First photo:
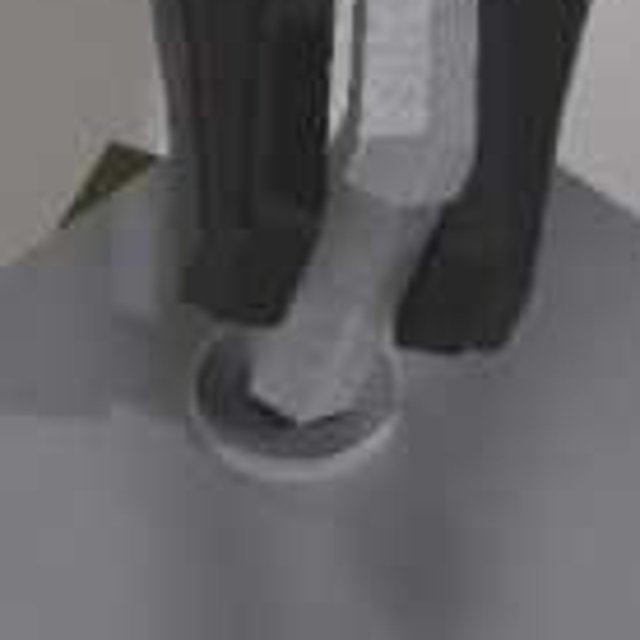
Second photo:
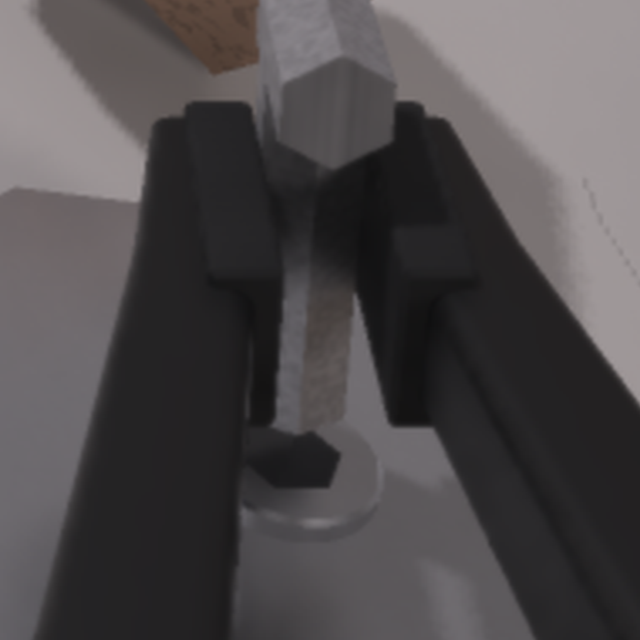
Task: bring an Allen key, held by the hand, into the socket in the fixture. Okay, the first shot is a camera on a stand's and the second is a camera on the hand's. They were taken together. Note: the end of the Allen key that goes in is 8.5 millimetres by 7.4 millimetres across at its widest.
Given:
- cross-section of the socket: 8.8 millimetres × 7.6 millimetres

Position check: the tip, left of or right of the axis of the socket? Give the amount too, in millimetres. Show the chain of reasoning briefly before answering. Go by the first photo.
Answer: Tip at (301,379), socket at (296,384)
Gap along the axis ≈ 2.9 mm
Pushed straight in, it lands at (300,404)
Its miss has a component of 4.5 px right
Scale that way ≈ 14.43 px/mm
Offset = 4.5 / 14.43 = 0.3 mm
Final answer: Right, 0.3 mm

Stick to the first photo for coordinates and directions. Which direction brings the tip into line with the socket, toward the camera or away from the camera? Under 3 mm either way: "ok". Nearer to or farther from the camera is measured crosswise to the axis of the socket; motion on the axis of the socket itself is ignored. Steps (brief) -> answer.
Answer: The first photo: tip at (301,379), socket at (296,384)
The second photo: tip at (290,407), socket at (287,453)
Let g be the gap along the axis, d the offset away from the first photo's camera, and s the offset to the right in the first photo
s ≈ 0.3 mm
In the first photo it looks 0.4 mm out along the axis: 0.63 g + 0.77 d = 0.4
In the second photo it looks 3.3 mm out along the axis: 0.79 g - 0.59 d - 0.18 s = 3.3
Solving: g = 2.9 mm, d = -1.8 mm
Final answer: ok

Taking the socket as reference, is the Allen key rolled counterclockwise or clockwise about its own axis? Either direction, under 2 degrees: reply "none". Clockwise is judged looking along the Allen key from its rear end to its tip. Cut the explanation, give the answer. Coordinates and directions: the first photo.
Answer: Counterclockwise

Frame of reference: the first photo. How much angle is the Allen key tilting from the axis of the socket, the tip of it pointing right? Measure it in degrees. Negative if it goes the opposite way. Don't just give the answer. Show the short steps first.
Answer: Tip at (301,379)
30 mm back along its center line: (407,128)
If it were straight, that would be at (318,92)
The difference has a component of 90.6 px right
At about 15.78 px/mm, that's 90.6 / 15.78 = 5.7 mm
Its rear end leans asin(5.7 / 30) = 11° that way, so its tip points left
Final answer: -11

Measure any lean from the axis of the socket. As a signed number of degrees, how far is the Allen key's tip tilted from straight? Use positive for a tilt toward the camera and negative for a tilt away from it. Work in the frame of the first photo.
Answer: -4°

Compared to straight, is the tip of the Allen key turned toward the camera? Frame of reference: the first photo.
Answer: No

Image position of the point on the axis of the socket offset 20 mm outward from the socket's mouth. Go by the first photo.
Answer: (307,201)

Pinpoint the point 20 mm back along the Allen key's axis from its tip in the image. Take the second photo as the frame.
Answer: (307,176)

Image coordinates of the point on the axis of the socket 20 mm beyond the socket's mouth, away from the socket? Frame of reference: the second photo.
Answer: (360,241)

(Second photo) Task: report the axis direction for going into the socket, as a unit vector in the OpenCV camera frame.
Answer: [-0.19, 0.82, 0.54]

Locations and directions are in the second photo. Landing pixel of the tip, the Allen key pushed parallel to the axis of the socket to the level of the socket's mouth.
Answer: (281,435)
